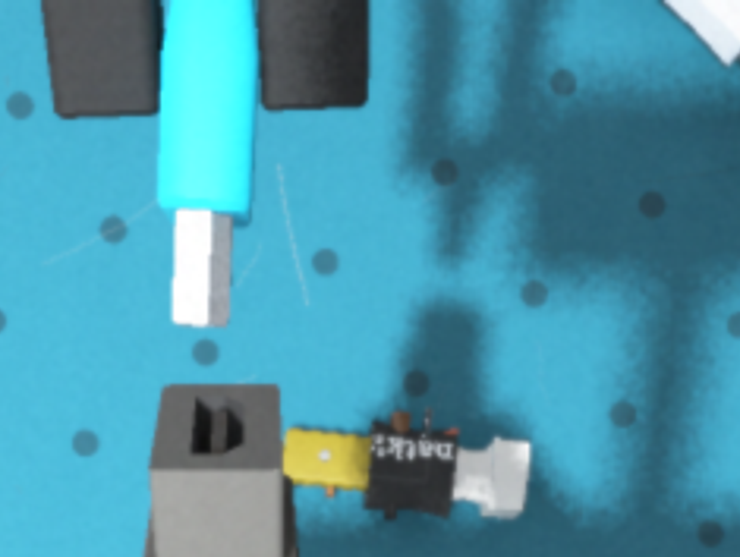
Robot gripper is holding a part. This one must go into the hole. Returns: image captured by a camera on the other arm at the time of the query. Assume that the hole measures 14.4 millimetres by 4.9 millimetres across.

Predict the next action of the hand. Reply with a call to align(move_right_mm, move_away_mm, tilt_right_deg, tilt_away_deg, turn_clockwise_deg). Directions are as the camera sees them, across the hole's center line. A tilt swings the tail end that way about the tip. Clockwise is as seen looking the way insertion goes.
align(1.1, -1.7, -5, -17, 0)
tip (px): (203, 326)
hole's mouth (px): (218, 423)
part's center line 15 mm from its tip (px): (210, 141)
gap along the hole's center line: 8.5 mm
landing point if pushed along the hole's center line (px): (207, 417)
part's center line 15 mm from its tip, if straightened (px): (195, 141)
